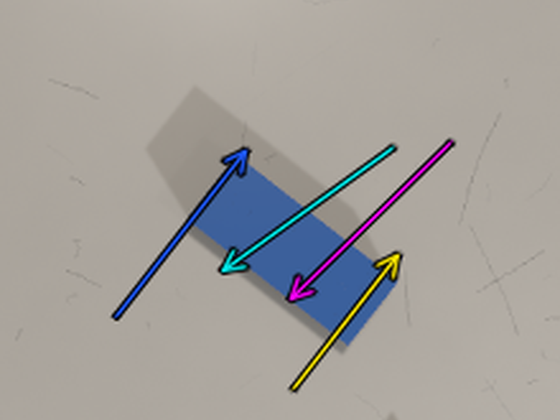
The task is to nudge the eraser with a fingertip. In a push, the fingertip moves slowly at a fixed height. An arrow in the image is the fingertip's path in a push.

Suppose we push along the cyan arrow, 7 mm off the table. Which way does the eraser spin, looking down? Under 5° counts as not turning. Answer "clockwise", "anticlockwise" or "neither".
anticlockwise
